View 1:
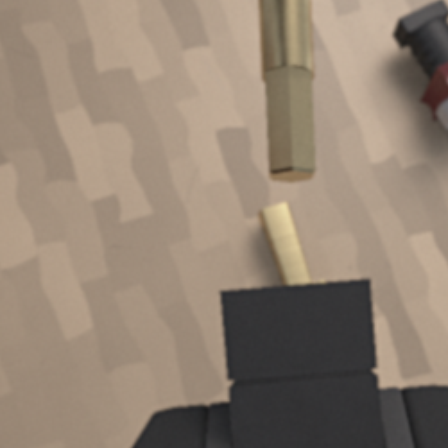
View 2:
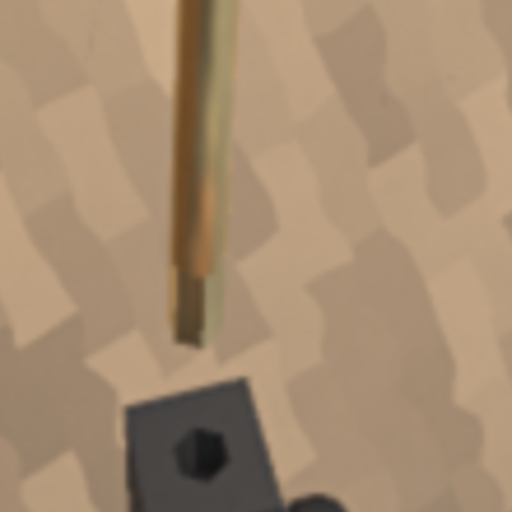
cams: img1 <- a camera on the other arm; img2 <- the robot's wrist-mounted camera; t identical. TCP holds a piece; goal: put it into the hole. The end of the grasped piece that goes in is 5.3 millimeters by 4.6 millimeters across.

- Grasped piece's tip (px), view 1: [292, 177]
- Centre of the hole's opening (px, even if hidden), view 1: [295, 289]
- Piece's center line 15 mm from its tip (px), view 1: [285, 27]
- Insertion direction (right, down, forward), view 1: [0.08, 1.00, 0.01]
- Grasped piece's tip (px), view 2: [194, 326]
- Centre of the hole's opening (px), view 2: [201, 454]
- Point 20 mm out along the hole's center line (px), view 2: [199, 311]
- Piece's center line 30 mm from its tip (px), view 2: [204, 87]
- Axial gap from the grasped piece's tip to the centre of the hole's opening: 11.5 mm
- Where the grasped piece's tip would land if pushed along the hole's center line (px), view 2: [195, 406]
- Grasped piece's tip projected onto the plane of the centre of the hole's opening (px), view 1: [301, 291]
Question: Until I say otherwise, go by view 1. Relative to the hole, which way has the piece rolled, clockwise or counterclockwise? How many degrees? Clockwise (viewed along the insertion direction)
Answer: Counterclockwise, 2°
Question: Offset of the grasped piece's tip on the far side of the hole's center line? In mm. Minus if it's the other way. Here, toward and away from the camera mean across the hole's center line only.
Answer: 4.7
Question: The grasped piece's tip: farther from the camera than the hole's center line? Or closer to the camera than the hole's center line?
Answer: Farther
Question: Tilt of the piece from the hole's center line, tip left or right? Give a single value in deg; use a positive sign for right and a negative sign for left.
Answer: -2
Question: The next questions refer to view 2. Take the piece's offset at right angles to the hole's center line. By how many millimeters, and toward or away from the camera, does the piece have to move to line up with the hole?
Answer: 4.8 mm toward the camera.
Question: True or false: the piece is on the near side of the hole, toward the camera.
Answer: False
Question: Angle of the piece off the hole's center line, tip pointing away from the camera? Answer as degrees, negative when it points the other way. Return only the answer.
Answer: -1
